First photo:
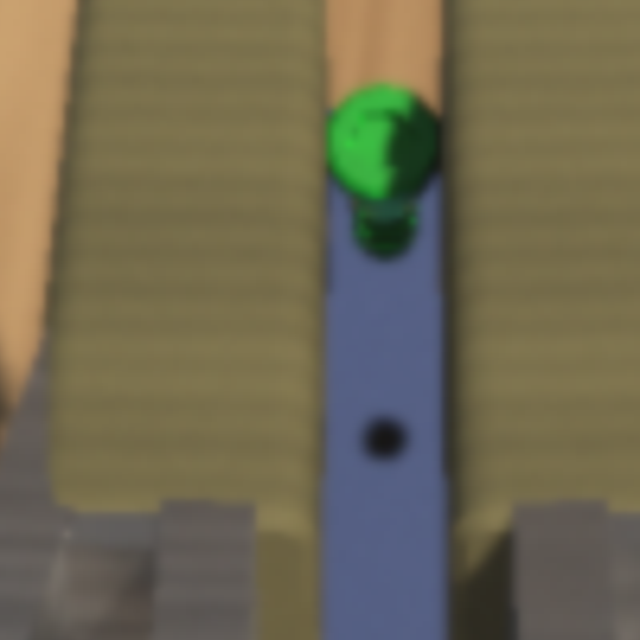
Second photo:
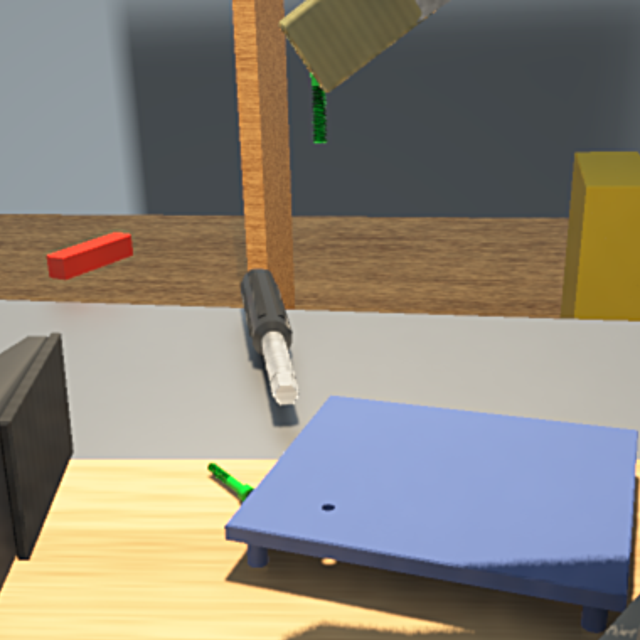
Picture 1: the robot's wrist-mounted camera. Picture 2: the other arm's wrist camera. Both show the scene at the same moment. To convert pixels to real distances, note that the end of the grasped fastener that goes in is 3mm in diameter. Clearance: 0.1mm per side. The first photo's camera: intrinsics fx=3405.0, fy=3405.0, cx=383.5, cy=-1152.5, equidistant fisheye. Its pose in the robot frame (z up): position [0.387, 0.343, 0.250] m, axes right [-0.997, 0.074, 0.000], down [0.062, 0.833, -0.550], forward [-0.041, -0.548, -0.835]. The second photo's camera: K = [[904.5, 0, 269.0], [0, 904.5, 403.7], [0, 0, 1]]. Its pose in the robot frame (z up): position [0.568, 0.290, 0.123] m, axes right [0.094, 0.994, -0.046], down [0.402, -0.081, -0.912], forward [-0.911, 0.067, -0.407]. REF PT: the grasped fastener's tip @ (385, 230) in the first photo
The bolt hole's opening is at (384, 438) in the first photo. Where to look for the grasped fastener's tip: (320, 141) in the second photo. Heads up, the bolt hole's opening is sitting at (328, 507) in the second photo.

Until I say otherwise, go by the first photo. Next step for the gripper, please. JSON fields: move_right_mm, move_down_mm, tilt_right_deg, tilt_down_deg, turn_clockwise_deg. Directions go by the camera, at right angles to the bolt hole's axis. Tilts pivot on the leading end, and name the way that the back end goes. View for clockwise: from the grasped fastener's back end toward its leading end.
{"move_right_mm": 0.0, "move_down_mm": -0.1, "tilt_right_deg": 0, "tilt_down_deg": 0, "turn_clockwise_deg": 0}
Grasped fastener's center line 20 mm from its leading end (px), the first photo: (383, 143)
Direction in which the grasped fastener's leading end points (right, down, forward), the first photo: [0.00, 0.55, 0.84]
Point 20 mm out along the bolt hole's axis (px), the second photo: (326, 431)
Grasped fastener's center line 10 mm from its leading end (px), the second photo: (318, 88)
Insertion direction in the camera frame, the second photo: [0.05, 0.91, 0.41]
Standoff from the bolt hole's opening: 83.8 mm
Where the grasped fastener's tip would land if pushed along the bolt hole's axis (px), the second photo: (328, 507)
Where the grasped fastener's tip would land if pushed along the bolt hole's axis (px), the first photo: (384, 439)
